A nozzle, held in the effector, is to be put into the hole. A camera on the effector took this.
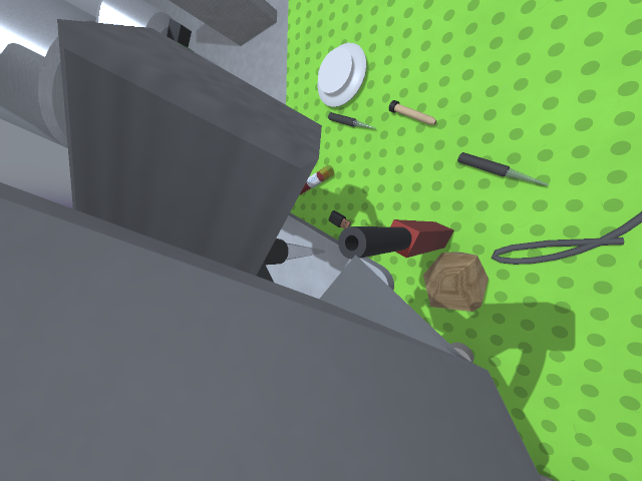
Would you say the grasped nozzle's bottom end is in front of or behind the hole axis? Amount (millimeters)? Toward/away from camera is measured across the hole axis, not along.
9 mm behind
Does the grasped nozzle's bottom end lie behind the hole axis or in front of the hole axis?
behind
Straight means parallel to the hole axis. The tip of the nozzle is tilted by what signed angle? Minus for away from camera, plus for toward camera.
-6°
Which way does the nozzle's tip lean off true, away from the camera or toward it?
Away
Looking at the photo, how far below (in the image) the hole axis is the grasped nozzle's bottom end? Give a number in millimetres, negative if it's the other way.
3
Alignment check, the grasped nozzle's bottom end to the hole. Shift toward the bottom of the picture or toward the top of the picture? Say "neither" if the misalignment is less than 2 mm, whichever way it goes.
up
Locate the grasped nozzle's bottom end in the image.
[323, 251]
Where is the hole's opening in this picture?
[351, 243]
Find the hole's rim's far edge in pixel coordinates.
[345, 243]
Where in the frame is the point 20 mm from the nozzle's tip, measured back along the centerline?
[299, 251]
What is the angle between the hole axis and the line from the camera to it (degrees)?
32
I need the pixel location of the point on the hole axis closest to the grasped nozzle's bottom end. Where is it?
[337, 244]
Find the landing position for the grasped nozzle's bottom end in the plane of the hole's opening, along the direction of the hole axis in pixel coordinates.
[338, 249]
